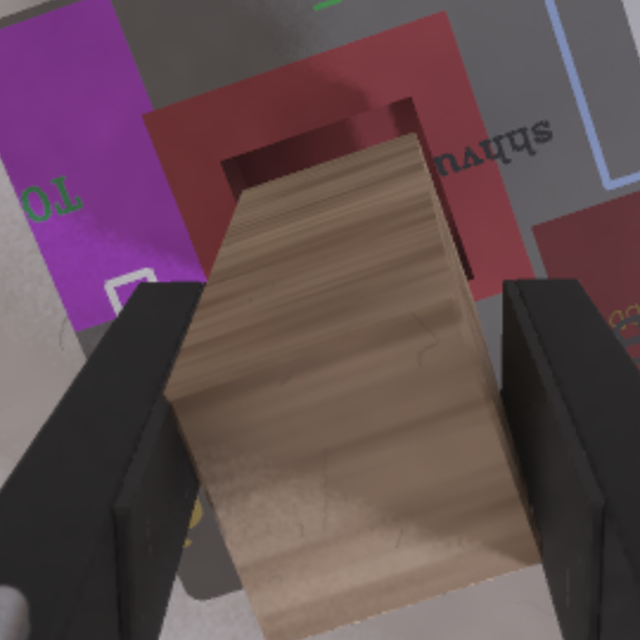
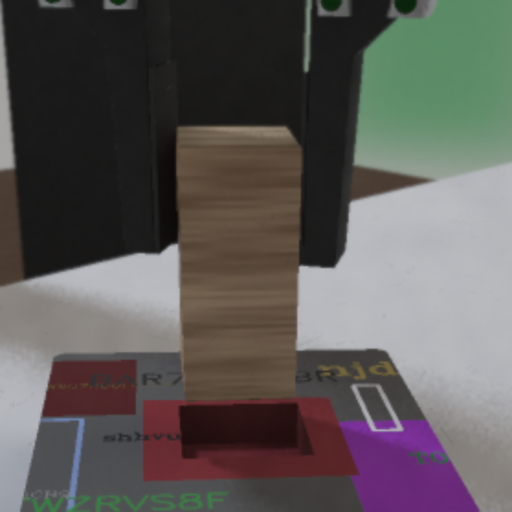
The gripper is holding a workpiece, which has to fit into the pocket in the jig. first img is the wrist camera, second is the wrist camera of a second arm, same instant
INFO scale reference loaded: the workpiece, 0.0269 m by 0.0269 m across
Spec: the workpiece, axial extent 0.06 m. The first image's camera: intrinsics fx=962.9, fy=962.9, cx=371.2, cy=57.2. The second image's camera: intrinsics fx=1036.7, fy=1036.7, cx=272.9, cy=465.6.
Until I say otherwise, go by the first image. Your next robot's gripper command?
It's lined up and straight, so slide it straight in.

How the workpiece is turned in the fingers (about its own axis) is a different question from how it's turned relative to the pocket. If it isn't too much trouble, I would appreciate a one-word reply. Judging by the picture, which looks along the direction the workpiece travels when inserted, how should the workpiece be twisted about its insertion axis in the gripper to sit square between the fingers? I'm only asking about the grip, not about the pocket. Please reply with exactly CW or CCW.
CW

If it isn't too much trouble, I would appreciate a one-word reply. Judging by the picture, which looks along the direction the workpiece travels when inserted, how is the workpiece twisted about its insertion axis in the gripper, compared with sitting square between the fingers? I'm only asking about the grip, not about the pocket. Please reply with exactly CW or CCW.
CCW
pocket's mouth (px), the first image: (348, 220)
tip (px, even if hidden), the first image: (358, 242)
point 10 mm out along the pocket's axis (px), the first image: (347, 242)
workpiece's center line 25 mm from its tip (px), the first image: (359, 313)
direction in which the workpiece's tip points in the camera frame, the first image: [-0.01, -0.16, 0.99]
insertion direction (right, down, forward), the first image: [-0.01, -0.17, 0.99]
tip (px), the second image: (235, 380)
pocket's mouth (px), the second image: (243, 429)
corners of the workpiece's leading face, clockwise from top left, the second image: (183, 363), (280, 360), (292, 398), (187, 401)
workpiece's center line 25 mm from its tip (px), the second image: (235, 284)
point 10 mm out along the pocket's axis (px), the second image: (243, 393)
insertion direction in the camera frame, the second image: [-0.03, 0.89, 0.45]
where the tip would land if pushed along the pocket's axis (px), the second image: (235, 430)
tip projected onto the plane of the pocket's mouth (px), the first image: (359, 211)

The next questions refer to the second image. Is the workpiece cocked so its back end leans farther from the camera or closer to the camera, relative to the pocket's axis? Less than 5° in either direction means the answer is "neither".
neither

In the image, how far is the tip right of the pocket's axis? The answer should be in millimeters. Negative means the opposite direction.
-2

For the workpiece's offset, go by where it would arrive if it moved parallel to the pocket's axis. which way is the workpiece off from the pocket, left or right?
left
